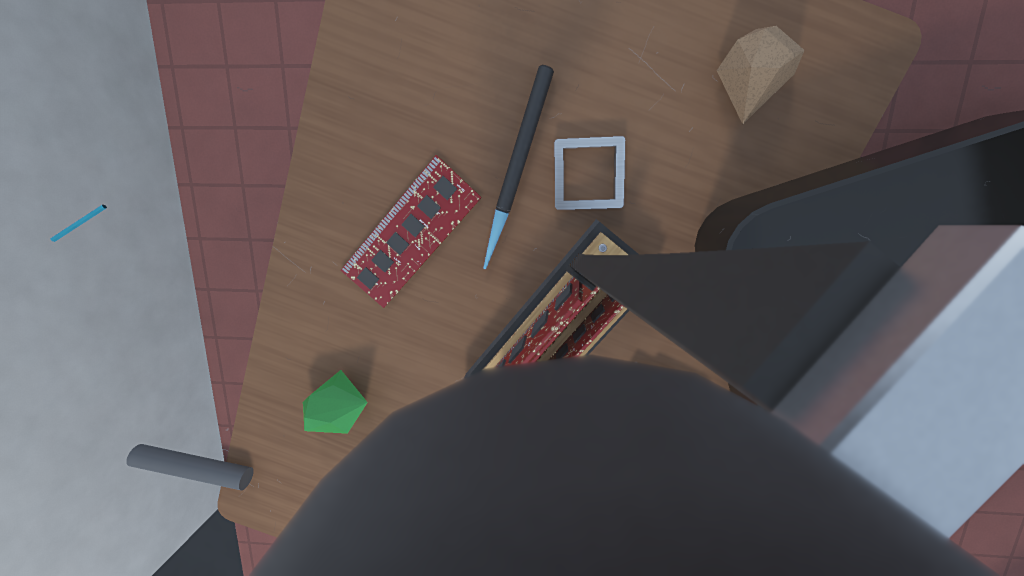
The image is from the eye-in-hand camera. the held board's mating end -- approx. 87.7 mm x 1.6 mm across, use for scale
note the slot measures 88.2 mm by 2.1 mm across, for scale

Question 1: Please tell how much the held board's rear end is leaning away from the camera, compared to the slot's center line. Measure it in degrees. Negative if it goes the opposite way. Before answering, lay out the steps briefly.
Leading end at (514, 346)
10 mm back along its center line: (510, 358)
If it were straight, that would be at (512, 355)
The difference has a component of 2.4 px further from the camera
At about 2.32 px/mm, that's 2.4 / 2.32 = 1.0 mm
Its rear end leans asin(1.0 / 10) = 6° that way, so its leading end points nearer to the camera
Final answer: 6
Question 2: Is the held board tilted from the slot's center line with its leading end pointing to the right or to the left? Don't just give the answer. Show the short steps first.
Leading end at (514, 346)
10 mm back along its center line: (510, 358)
If it were straight, that would be at (512, 355)
The difference has a component of 1.9 px to the left
At about 2.48 px/mm, that's 1.9 / 2.48 = 0.8 mm
Its rear end leans asin(0.8 / 10) = 5° that way, so its leading end points to the right
Final answer: right
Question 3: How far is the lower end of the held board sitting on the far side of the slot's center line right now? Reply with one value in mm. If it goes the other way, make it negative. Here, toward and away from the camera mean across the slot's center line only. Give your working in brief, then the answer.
Leading end at (514, 346), slot at (560, 331)
Gap along the axis ≈ 50.1 mm
Pushed straight in, it lands at (520, 312)
Its miss has a component of 18.0 px nearer to the camera
Scale that way ≈ 1.77 px/mm
Offset = 18.0 / 1.77 = 10.2 mm
Final answer: -10.2
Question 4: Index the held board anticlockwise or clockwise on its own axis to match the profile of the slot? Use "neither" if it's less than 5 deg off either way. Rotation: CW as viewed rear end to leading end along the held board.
neither
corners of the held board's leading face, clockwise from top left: (575, 272), (579, 275), (462, 409), (459, 407)
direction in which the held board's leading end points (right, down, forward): [0.15, -0.33, 0.93]
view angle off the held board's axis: 29 deg
